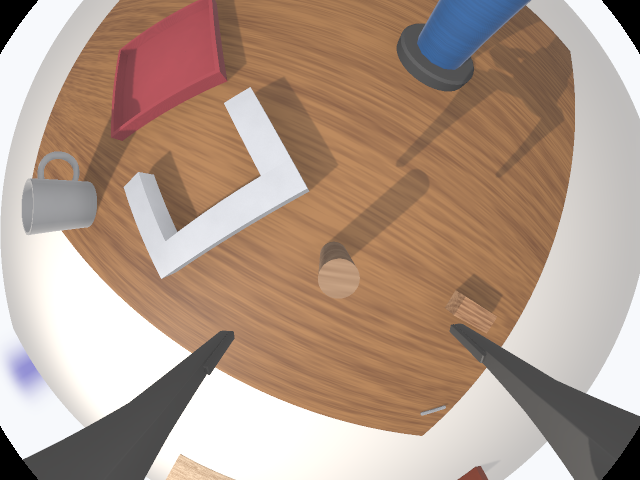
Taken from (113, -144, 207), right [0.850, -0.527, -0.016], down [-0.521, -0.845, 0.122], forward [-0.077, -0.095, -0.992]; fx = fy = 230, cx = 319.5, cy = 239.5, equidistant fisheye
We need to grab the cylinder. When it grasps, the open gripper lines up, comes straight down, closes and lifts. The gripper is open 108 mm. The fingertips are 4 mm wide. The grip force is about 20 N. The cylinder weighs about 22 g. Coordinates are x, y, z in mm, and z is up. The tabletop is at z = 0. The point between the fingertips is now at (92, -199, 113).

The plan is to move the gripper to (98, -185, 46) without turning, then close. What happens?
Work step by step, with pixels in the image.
Open fingertips: (262, 270) and (406, 268)
Their height above the table: 46 mm
Way in: clear.
The fingers overlap it by 31 mm from their tips.
Width at the pads: 24 mm
Once gripped, the pads press on it about 5° from head-on.
Weight: about 22 g
Center of mass: (335, 264), 3 mm horizontally from the middle of where it's gripped
The pads can hold that.
Answer: It's held firmly, and lifts cleanly.

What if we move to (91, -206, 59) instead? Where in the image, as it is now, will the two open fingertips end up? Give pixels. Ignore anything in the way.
(266, 305) and (416, 301)

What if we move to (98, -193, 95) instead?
(246, 305) and (440, 300)

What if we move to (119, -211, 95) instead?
(296, 316) and (475, 303)

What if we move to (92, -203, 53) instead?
(266, 297) and (412, 294)
